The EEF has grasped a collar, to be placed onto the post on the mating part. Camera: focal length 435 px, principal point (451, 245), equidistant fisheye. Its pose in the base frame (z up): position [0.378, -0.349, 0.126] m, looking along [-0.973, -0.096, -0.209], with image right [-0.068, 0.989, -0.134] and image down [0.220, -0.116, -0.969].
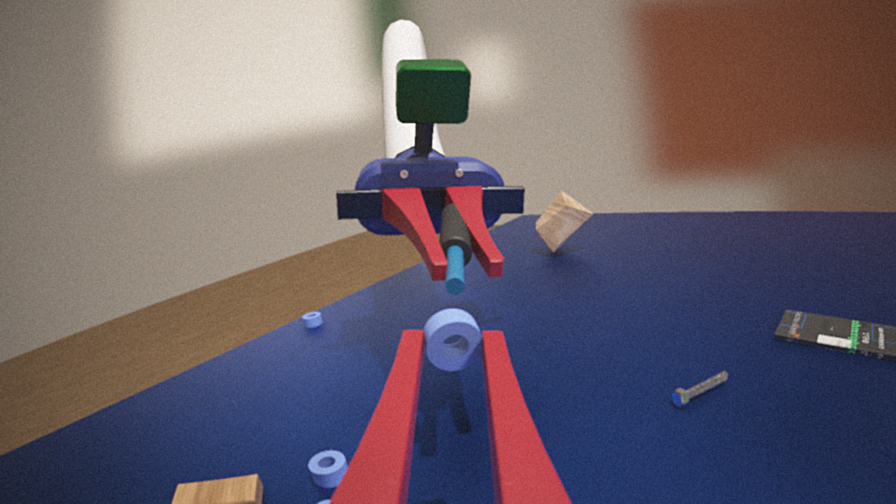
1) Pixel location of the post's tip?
(454, 286)

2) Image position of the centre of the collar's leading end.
(450, 332)

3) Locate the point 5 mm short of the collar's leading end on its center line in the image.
(453, 341)

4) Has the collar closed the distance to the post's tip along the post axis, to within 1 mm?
No

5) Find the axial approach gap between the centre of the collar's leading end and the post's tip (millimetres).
26.1 mm

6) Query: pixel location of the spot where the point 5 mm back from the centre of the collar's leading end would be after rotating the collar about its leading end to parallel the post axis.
(449, 341)

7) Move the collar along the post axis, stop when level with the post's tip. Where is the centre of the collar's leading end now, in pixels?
(450, 295)

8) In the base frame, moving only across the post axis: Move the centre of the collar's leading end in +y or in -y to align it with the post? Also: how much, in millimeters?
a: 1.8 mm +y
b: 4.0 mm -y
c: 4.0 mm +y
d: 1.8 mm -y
a

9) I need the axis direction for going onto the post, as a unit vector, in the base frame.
[-0.99, -0.05, 0.10]

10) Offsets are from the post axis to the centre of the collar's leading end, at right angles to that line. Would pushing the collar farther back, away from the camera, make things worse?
Yes

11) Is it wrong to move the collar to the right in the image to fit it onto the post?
No

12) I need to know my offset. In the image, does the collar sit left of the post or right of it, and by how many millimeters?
Left of it, 1.3 mm
